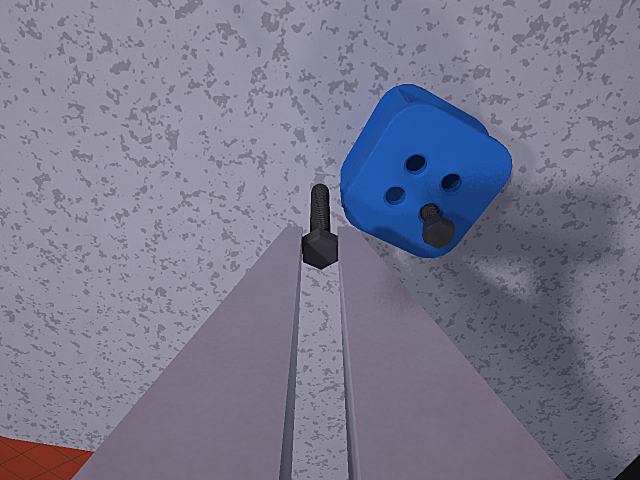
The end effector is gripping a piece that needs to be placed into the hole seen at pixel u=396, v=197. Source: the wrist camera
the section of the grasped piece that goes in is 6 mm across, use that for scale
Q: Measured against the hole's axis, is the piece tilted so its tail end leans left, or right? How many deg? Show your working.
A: Tip at (320, 191)
30 mm back along its center line: (320, 238)
If it were straight, that would be at (320, 238)
The difference has a component of 0.1 px left
At about 3.63 px/mm, that's 0.1 / 3.63 = 0.0 mm
Its tail end leans asin(0.0 / 30) = 0° that way
So: 0°
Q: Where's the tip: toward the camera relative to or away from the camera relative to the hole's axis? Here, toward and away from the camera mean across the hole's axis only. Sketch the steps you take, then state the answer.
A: Tip at (320, 191), hole at (396, 197)
Gap along the axis ≈ 2.8 mm
Pushed straight in, it lands at (320, 187)
Its miss has a component of 22.4 px toward the camera
Scale that way ≈ 2.69 px/mm
Offset = 22.4 / 2.69 = 8.3 mm
So: toward
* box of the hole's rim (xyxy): [385, 187, 406, 206]
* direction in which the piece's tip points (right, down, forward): [0.00, -0.52, 0.86]
